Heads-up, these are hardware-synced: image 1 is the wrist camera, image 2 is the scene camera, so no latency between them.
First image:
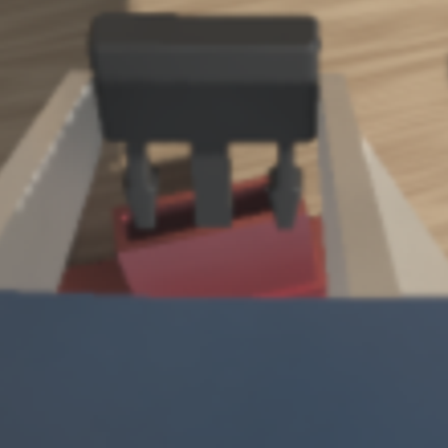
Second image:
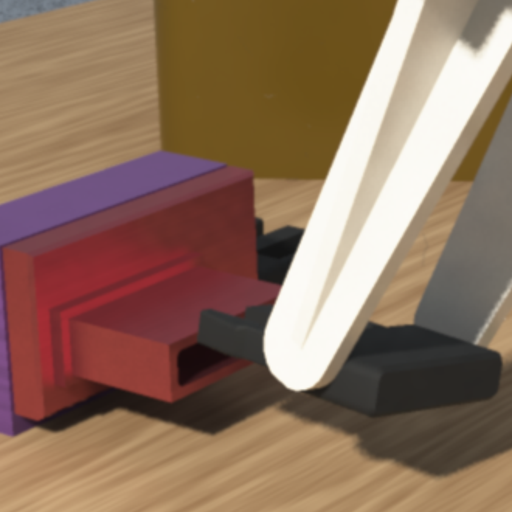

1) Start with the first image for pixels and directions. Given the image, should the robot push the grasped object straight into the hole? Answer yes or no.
No. Tilt the grasped object's back end 6 deg left, pivoting on its leading end. Twist it 12 deg counterclockwise, as seen from its back end. Move the grasped object 1.1 mm left and 6.4 mm farther from the camera. Then guide it straight in.
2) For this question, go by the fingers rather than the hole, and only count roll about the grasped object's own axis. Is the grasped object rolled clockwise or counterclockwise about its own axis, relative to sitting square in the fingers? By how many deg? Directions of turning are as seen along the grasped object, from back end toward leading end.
0 deg
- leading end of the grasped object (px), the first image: [215, 216]
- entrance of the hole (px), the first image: [207, 210]
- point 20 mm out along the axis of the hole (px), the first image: [192, 146]
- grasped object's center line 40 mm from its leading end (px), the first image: [205, 61]
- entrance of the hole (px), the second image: [235, 343]
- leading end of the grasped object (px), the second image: [254, 320]
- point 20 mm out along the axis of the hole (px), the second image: [316, 364]
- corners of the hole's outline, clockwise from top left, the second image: [176, 351], [288, 301], [289, 336], [178, 389]
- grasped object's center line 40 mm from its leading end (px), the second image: [411, 374]
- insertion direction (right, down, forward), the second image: [-0.83, -0.19, 0.52]
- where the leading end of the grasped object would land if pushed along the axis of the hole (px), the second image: [229, 314]
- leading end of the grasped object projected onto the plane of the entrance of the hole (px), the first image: [219, 234]
